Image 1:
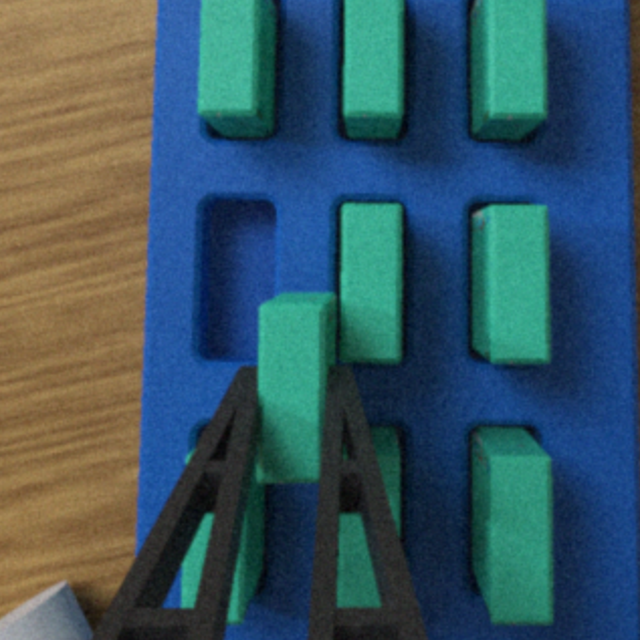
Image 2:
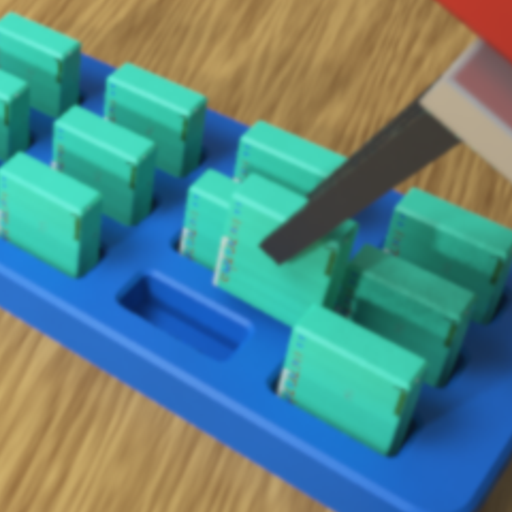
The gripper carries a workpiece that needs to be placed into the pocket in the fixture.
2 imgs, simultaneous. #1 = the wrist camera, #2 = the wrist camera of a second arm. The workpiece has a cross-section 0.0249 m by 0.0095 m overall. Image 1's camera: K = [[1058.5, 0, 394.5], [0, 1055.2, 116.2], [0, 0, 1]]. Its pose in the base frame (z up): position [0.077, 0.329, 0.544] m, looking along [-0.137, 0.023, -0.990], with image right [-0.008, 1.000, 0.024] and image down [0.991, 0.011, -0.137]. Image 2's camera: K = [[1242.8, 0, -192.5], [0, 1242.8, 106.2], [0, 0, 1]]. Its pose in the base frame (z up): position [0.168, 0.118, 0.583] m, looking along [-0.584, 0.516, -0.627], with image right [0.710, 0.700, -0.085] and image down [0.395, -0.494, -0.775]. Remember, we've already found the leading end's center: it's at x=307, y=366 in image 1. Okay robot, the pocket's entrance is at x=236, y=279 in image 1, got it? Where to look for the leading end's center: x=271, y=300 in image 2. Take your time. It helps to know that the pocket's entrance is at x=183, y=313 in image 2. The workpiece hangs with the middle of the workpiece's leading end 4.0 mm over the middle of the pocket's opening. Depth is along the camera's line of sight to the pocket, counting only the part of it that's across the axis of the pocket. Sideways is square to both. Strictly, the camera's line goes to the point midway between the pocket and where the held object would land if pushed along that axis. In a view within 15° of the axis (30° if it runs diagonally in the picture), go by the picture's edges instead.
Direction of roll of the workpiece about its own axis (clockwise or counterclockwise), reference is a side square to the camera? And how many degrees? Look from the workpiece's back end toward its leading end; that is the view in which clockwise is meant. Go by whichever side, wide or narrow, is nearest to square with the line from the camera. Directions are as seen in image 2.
19° clockwise
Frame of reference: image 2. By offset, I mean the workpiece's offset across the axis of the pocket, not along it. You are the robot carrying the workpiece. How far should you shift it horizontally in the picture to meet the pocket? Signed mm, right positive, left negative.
-18 mm
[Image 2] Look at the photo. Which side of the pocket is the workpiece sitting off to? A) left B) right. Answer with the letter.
B
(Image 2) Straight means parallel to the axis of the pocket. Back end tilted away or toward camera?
toward
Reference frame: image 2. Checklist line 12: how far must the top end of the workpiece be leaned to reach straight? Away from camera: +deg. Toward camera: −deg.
2°
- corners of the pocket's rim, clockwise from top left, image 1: x=202, y=197, x=276, y=198, x=272, y=362, x=196, y=362
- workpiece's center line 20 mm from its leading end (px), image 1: x=297, y=383
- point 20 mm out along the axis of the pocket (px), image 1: x=221, y=281
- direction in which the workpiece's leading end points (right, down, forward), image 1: [0.00, 0.11, 0.99]
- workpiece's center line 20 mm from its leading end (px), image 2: x=286, y=241
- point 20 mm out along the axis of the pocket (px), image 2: x=192, y=253
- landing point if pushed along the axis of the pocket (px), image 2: x=268, y=311
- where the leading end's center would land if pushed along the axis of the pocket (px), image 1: x=309, y=364
